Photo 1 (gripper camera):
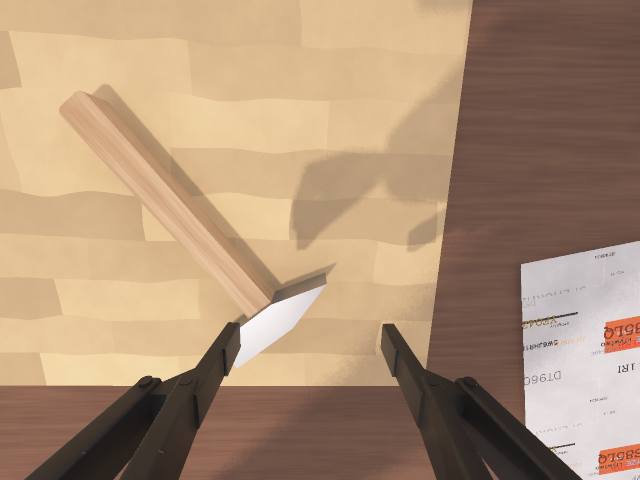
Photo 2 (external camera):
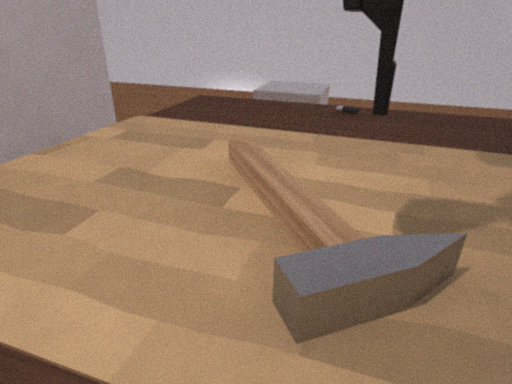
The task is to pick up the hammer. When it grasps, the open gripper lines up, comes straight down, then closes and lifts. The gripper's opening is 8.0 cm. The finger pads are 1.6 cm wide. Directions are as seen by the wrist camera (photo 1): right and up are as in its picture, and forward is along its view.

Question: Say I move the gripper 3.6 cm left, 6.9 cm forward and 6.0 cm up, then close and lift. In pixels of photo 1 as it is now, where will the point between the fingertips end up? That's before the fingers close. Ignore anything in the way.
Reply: [271, 233]

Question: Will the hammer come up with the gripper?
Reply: No

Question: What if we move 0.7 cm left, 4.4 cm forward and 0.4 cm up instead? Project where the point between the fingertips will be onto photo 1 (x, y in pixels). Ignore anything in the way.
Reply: [304, 308]

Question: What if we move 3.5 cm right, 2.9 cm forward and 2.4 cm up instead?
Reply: [364, 284]
